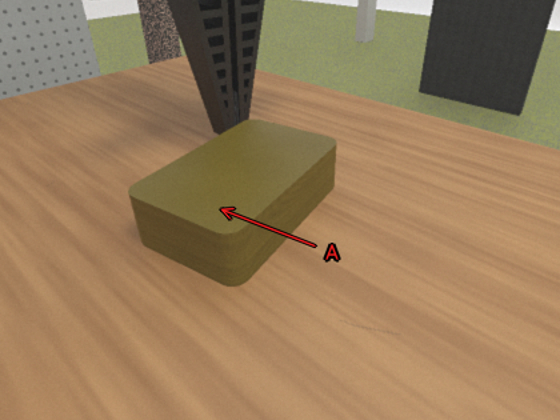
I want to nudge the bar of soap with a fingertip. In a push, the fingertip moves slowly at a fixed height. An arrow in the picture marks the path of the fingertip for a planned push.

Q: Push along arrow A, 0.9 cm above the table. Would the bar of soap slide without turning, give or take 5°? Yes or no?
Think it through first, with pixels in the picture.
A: The push goes from (314, 246) to (222, 209).
In the picture, it goes mostly left.
The center of mass is at (245, 186). Projected to the push's height, it's at (245, 191).
The push's line passes below the center of mass.
Pushing left, below the center of mass, turns it clockwise.
Answer: No
